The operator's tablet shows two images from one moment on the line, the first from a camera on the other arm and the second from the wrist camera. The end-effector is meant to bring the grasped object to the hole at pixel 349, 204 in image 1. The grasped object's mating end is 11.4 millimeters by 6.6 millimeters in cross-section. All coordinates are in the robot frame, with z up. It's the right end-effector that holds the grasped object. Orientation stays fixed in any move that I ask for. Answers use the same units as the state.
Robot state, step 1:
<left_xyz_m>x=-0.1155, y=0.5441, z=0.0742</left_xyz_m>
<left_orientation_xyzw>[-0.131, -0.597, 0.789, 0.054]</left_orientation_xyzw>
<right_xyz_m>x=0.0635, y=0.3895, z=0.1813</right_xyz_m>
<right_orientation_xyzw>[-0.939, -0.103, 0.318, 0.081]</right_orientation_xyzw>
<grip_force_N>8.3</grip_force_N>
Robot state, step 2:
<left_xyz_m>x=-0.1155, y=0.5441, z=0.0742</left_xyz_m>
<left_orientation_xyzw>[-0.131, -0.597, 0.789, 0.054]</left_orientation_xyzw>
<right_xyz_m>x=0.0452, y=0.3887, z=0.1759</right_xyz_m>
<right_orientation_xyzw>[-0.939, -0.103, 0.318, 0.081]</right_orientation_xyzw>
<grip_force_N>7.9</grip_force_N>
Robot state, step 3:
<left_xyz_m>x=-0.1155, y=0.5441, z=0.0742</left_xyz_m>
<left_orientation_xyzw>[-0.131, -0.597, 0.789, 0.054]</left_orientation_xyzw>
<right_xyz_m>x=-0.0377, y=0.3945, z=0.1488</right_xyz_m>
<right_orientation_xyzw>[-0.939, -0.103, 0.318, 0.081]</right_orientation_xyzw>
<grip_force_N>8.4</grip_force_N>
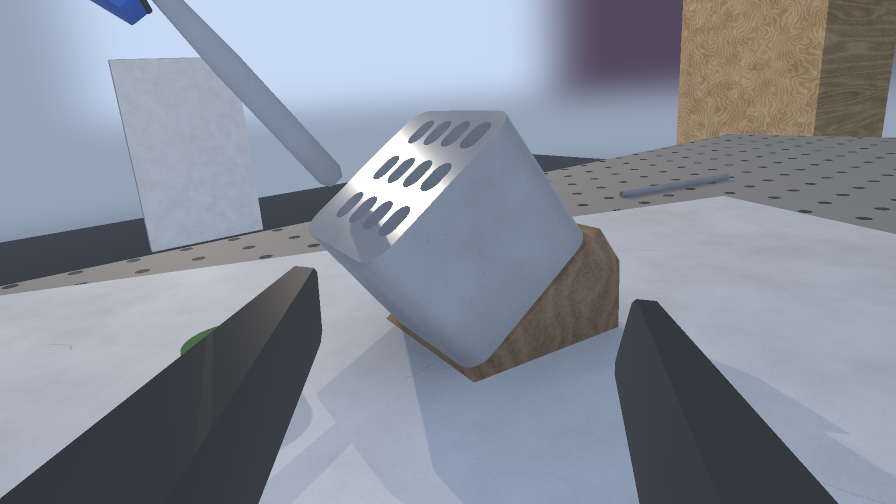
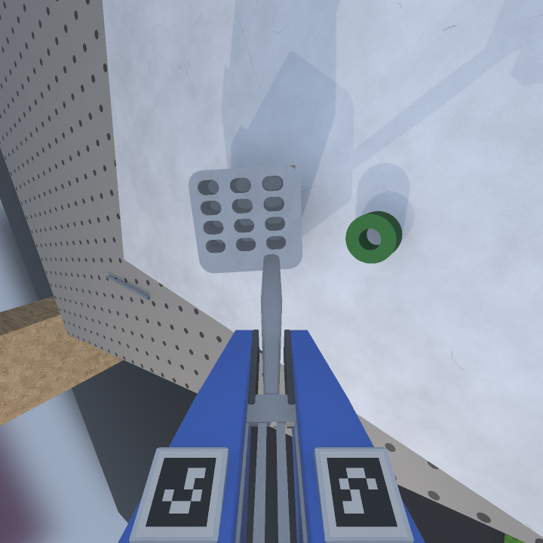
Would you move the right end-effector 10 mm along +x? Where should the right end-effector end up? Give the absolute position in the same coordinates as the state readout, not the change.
x=-0.0277, y=0.3945, z=0.1488
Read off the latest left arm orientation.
[-0.131, -0.597, 0.789, 0.054]
